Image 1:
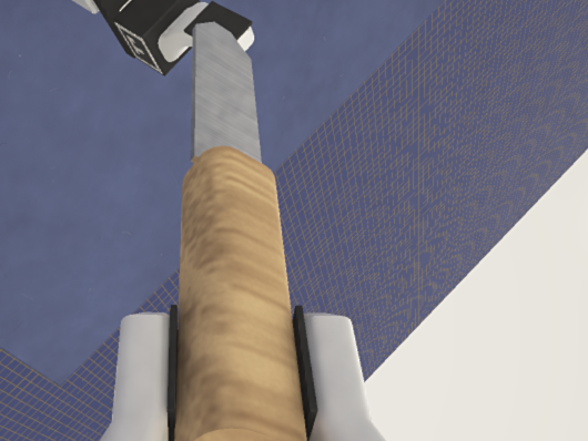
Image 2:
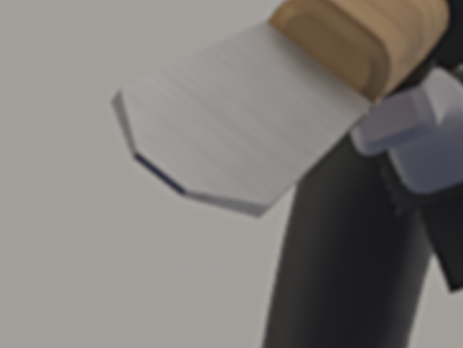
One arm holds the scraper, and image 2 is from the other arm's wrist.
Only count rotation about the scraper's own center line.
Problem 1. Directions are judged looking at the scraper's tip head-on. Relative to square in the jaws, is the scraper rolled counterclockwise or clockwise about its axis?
Counterclockwise
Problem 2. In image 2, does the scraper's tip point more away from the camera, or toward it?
Toward
